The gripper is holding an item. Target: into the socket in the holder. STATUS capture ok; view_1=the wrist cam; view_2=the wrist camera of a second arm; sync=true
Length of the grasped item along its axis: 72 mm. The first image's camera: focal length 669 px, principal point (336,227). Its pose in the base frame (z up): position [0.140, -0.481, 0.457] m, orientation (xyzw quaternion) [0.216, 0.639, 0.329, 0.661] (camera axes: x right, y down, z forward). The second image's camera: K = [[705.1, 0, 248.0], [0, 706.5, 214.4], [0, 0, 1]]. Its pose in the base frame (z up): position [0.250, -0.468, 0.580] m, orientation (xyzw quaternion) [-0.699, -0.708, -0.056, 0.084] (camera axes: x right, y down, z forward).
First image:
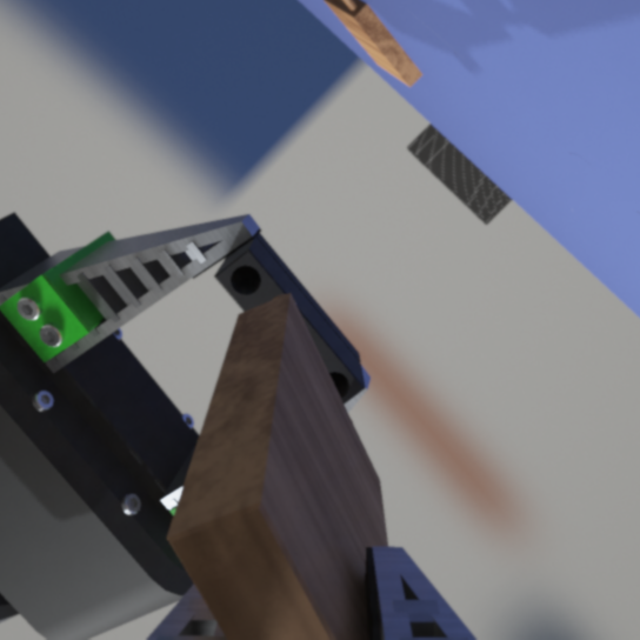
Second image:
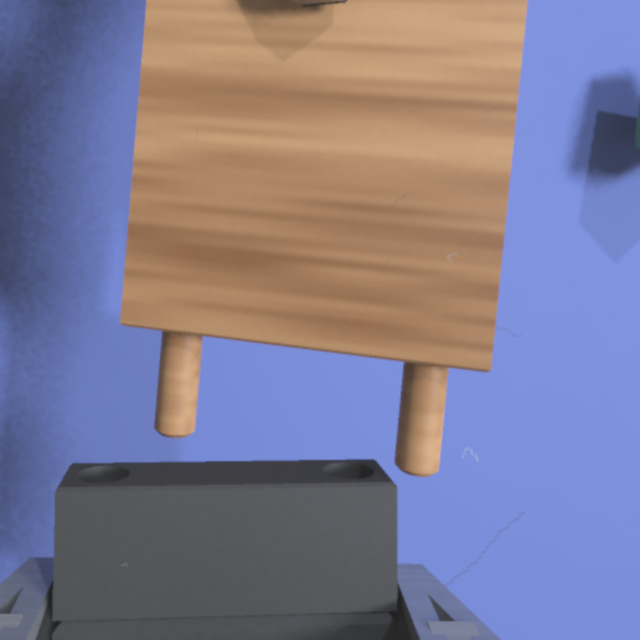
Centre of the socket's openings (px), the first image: (290,333)
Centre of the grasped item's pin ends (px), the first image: (313,365)
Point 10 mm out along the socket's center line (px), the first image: (289,349)
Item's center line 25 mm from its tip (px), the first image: (310,431)
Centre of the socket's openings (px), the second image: (227,472)
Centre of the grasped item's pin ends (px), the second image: (291,450)
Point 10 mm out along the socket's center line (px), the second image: (228,390)
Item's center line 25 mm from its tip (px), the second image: (309,249)
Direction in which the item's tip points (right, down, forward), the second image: [-0.09, 1.00, 0.03]
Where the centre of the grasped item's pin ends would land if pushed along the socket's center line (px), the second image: (291,471)
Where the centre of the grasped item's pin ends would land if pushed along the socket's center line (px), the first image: (313,361)
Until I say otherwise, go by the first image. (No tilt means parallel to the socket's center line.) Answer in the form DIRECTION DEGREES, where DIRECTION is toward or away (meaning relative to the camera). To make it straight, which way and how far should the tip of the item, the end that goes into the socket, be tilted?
away 6
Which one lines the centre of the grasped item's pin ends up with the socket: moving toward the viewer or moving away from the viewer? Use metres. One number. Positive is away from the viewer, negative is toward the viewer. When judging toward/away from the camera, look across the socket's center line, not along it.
-0.0059
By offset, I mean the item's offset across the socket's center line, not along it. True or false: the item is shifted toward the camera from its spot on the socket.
False
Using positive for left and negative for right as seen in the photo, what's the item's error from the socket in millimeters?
-5.2 mm
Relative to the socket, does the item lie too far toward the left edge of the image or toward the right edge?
It lies too far toward the right edge.
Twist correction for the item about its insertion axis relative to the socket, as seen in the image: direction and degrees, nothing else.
counterclockwise 15°
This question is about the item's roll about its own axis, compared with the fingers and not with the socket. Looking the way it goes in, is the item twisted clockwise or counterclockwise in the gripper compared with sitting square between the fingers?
It's twisted counterclockwise in the gripper.
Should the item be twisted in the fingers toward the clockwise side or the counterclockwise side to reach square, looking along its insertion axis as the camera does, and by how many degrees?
the clockwise side, 25 degrees
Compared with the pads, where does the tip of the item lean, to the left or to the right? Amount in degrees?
0°
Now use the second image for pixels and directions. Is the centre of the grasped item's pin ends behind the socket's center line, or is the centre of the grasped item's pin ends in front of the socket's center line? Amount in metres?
Behind, 0.0006 m
